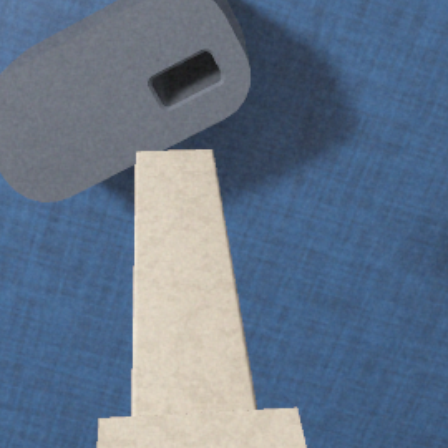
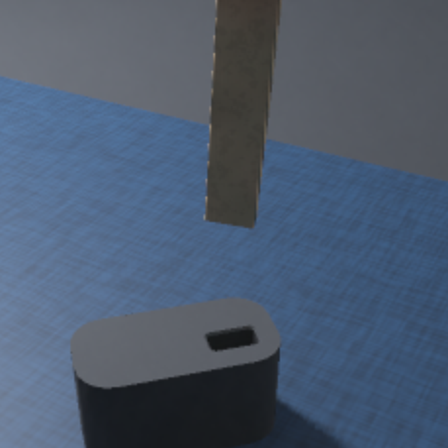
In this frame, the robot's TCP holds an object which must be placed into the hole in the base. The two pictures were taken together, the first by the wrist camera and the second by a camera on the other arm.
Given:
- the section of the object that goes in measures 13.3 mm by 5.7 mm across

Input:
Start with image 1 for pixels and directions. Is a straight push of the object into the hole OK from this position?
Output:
No. Tilt the object's tail end 4° left and 8° toward the top of the picture, pivoting on its tip. Turn it 28° counterclockwise, as seen from its tail end. Move the object 0.7 mm right and 3.9 mm toward the top of the picture. Then guide it straight in.
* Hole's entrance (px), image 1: (186, 80)
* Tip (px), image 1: (174, 165)
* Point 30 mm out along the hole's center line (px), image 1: (181, 119)
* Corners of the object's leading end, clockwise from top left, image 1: (135, 151), (213, 149), (213, 178), (136, 180)
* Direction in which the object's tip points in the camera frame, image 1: [-0.08, -0.44, 0.89]
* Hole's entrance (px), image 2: (233, 338)
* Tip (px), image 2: (230, 218)
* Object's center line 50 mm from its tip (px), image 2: (245, 42)
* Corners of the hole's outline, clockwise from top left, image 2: (205, 334), (252, 326), (260, 341), (212, 350)
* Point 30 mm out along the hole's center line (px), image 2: (235, 255)
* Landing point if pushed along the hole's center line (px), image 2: (228, 345)
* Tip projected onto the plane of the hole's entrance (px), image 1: (183, 97)
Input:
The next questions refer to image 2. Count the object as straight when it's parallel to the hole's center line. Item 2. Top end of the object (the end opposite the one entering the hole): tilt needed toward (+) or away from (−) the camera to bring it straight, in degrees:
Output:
-9°
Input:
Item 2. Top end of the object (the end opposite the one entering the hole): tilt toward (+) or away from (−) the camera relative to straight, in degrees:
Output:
9°
